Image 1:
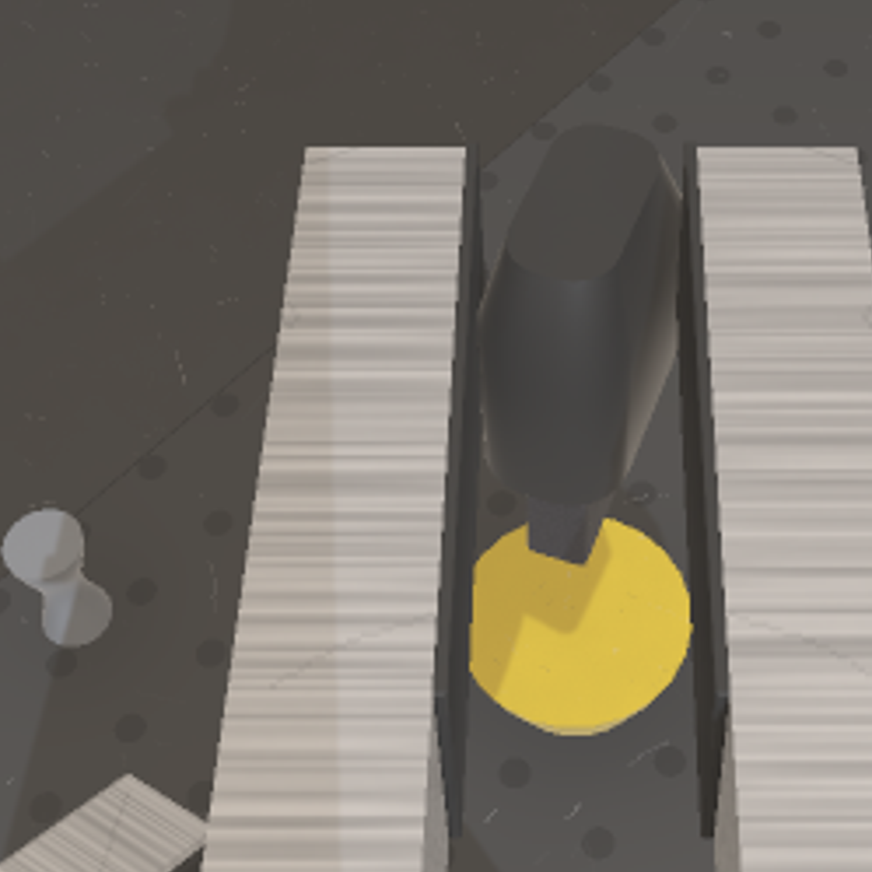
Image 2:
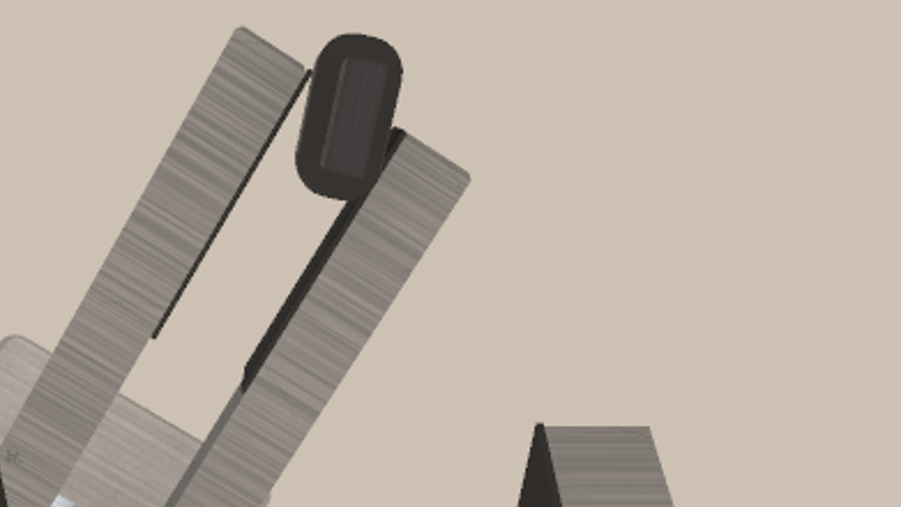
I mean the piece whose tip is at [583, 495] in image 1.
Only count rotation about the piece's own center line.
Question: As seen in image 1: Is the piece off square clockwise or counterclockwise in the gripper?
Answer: Clockwise

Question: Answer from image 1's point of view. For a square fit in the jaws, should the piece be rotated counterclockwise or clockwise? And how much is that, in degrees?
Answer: 19 degrees counterclockwise

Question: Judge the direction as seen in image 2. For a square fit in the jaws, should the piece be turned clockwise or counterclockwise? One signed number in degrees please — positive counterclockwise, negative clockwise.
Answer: -19
